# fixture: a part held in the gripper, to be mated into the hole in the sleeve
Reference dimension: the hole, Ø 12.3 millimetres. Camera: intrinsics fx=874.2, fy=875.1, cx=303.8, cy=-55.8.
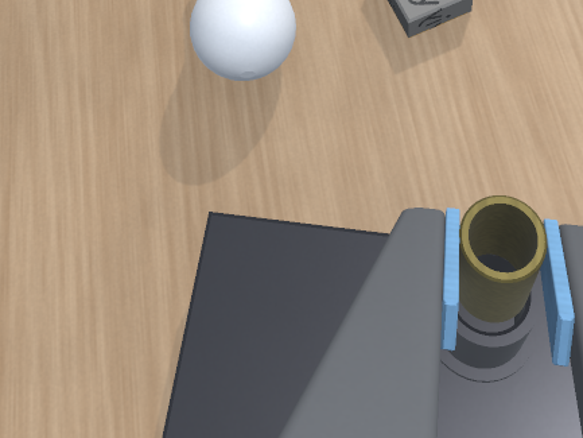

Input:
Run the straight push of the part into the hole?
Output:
Yes. It's lined up and straight, so slide it straight in.

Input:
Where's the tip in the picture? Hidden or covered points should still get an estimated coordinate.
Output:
(491, 283)

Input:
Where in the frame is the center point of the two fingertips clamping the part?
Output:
(499, 234)

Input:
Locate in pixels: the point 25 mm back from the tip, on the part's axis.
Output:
(502, 240)

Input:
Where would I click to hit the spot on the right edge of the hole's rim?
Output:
(526, 290)

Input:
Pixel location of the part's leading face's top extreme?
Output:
(487, 246)

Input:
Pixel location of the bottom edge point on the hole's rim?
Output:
(493, 331)

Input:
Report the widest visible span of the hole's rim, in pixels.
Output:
81 px

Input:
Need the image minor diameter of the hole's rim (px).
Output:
73 px

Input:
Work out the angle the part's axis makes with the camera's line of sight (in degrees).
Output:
13 degrees

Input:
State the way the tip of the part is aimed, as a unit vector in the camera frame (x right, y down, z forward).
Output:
[0.12, 0.55, 0.82]

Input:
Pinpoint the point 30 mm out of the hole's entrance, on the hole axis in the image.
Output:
(503, 242)

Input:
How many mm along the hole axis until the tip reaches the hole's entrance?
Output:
Hard to tell when looking along the axis: roughly 0 to 16 mm. A side view would help.

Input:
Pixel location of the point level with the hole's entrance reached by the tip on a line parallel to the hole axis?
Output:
(488, 291)
